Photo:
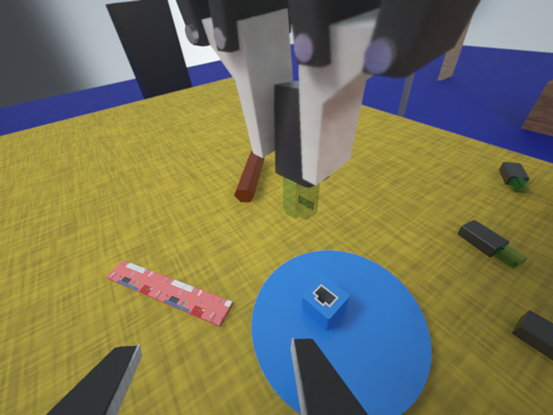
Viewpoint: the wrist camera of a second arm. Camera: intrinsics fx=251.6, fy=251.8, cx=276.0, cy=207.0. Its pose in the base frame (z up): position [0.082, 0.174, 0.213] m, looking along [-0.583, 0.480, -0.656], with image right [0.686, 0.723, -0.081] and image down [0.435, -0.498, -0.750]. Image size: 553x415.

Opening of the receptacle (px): (325, 295)
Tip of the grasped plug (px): (299, 210)
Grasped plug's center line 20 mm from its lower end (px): (302, 162)
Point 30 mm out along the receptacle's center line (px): (327, 267)
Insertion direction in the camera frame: [0.08, 0.75, 0.66]
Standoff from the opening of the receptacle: 86.5 mm
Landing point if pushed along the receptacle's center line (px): (302, 316)

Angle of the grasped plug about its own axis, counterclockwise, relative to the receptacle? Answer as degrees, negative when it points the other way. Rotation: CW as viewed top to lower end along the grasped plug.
0

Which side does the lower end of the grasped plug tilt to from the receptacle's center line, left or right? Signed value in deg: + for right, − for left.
-3

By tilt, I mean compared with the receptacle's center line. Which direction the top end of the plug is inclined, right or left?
It is inclined to the right.

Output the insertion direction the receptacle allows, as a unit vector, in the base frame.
[0.00, 0.00, -1.00]

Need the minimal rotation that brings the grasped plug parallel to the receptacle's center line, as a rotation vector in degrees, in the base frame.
[8, 3, 0]

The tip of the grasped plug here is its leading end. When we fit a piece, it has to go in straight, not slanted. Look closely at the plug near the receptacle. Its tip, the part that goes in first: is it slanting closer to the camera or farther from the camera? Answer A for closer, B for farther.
A

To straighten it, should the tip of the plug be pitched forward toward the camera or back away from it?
The tip should be pitched back away from the camera.

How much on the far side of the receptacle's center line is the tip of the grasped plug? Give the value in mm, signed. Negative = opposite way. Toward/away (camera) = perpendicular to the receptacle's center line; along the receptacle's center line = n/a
-15.3

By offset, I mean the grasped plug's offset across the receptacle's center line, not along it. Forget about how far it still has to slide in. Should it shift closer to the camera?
No

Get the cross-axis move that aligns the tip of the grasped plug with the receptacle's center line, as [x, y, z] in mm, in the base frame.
[1.2, 20.3, 0.0]

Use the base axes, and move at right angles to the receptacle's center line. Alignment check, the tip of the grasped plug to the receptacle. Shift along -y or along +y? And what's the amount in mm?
+y, 20.3 mm
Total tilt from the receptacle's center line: 8°
